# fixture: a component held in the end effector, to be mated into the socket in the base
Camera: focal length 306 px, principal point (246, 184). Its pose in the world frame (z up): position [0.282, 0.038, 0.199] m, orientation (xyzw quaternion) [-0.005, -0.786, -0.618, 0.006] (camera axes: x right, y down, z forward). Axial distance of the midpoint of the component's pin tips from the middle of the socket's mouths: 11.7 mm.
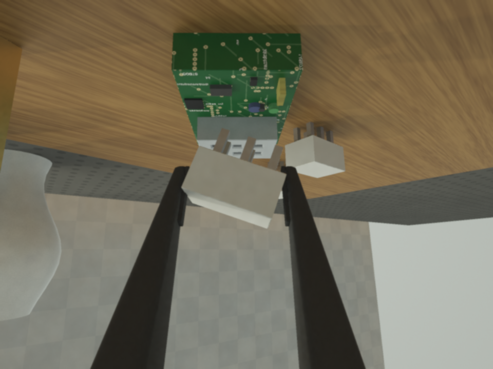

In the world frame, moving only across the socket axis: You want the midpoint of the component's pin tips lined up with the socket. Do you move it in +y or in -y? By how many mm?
+y, 39 mm

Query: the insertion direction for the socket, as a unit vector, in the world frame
[0.00, 0.00, -1.00]

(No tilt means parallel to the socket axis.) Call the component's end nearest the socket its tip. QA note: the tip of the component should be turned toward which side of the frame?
Left

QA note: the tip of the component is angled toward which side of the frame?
Right

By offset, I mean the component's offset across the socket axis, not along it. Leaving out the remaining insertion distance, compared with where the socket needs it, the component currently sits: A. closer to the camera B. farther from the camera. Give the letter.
A

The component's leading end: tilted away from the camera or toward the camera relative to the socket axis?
Away

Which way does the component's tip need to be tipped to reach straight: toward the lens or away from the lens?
Toward the lens, by 3°.

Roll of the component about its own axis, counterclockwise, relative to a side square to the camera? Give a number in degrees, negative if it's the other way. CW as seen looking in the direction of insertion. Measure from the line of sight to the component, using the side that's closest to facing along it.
7

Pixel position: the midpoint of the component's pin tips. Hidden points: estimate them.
(251, 145)

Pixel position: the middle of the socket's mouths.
(237, 150)

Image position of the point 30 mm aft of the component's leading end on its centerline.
(228, 206)

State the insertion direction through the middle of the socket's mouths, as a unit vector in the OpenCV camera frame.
[-0.02, -0.97, 0.23]

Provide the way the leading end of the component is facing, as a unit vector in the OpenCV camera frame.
[0.33, -0.90, 0.28]

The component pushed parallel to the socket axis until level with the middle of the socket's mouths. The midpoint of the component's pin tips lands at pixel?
(251, 121)

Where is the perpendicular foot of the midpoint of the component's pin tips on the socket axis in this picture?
(237, 169)
